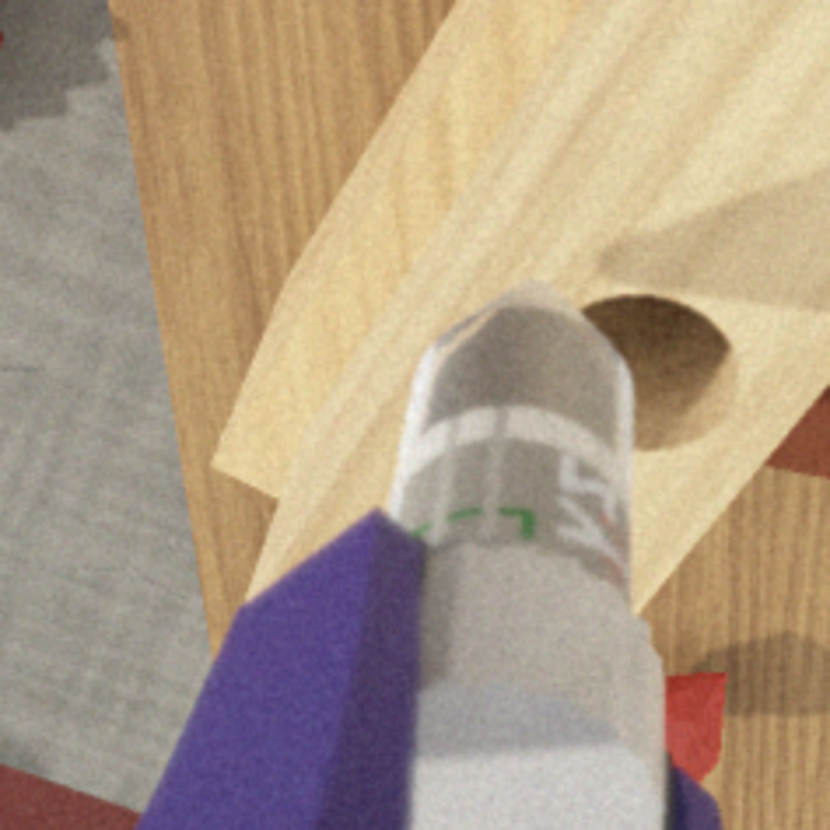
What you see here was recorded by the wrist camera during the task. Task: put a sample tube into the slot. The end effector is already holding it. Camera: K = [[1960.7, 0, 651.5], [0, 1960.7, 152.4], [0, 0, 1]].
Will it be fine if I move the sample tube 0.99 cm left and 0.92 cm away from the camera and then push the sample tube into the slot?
No. That move goes the wrong way. Tilt the sample tube's tail end 3° left and 5° away from the camera, pivoting on its tip. Shift the sample tube 0.99 cm right and 0.92 cm away from the camera. Then slide it straight in.
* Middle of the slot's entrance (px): (641, 374)
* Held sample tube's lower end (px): (534, 300)
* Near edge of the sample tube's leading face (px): (537, 278)
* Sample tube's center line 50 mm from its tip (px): (488, 735)
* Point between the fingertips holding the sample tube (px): (485, 691)
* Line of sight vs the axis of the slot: 37°
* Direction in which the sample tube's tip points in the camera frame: [0.00, -0.44, 0.90]
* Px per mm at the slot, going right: 11.6
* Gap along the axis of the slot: 0.46 cm
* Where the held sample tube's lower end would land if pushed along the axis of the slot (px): (541, 268)
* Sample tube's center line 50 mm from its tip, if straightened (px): (431, 783)
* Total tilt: 6°
